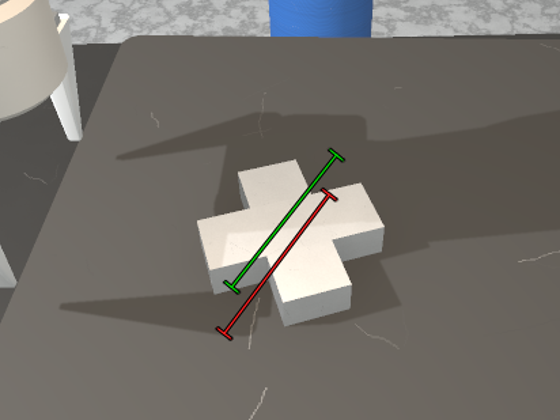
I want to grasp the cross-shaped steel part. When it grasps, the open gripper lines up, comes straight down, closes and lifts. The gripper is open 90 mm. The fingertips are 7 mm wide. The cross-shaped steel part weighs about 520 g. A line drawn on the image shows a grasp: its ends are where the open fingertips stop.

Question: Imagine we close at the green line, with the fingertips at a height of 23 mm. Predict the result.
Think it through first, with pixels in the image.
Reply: Open fingertips: [231, 287] and [336, 155]
Way in: clear.
Between the pads: nothing. They close 6 mm short of it.
Answer: The fingers miss it, and close on air.
